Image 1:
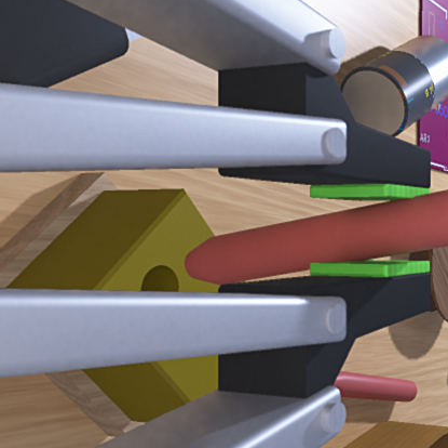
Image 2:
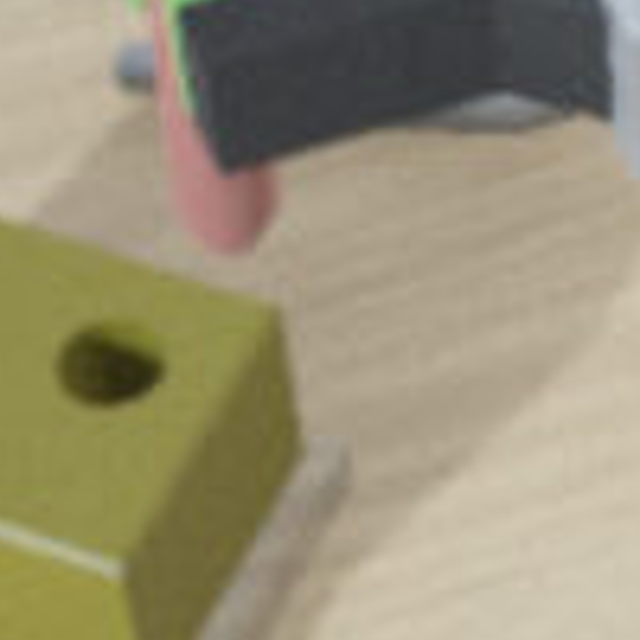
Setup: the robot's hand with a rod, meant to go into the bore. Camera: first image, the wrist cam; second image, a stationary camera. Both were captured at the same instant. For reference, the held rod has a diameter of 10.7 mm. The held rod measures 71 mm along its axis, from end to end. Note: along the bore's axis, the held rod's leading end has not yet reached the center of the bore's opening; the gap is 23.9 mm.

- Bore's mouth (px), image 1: (160, 288)
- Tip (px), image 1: (195, 264)
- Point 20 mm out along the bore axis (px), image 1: (225, 291)
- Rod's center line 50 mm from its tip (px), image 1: (393, 228)
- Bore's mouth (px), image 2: (111, 363)
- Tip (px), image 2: (229, 229)
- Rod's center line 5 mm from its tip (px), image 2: (227, 205)
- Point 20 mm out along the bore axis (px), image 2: (86, 249)
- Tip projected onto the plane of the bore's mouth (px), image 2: (253, 366)
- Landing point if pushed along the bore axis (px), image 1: (114, 263)
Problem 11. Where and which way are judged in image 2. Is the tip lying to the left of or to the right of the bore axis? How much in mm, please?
Right, 14.5 mm
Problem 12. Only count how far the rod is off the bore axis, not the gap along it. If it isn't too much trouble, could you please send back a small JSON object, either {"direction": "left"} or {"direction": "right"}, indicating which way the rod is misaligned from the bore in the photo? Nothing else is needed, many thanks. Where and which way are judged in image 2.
{"direction": "right"}
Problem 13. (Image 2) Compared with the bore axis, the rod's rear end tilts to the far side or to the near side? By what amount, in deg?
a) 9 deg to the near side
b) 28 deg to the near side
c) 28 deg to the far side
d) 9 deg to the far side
a
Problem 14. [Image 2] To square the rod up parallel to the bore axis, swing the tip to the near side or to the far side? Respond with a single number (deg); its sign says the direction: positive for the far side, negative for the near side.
-9
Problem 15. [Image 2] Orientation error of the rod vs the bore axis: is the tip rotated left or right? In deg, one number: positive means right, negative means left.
-2
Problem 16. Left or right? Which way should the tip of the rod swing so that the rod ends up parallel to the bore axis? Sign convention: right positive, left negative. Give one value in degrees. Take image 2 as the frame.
2
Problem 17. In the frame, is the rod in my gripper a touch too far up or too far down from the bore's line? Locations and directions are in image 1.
up
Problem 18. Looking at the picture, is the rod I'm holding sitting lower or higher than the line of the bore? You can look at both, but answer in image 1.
higher
